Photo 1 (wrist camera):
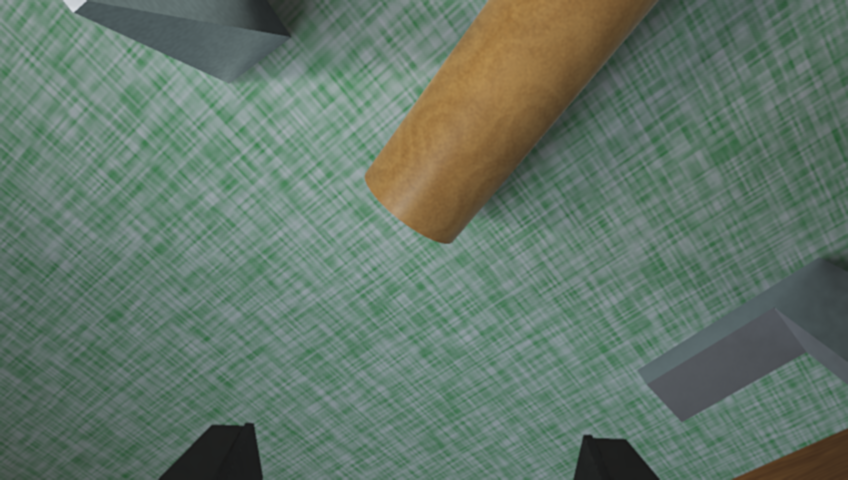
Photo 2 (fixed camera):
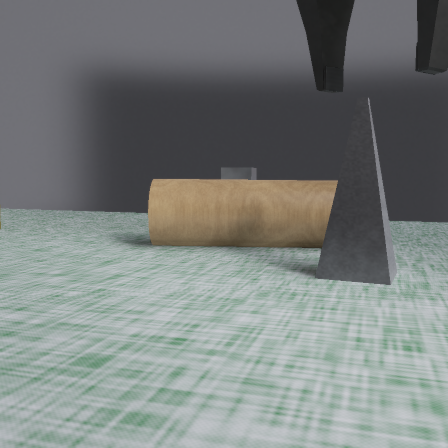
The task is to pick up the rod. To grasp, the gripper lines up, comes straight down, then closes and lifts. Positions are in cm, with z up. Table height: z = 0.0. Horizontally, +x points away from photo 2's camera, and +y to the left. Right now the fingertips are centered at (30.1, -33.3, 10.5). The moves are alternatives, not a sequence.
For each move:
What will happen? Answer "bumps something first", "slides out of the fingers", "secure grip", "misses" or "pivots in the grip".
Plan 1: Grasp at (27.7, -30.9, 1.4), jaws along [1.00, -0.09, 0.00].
secure grip
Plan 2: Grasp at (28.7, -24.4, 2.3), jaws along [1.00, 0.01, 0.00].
secure grip
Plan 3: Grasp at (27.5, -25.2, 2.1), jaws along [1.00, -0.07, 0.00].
secure grip
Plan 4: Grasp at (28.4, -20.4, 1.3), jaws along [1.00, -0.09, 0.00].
secure grip
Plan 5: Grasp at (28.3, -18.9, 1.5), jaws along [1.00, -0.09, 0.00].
secure grip
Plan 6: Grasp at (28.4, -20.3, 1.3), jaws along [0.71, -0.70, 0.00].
slides out of the fingers
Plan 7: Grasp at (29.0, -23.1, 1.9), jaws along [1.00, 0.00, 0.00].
secure grip
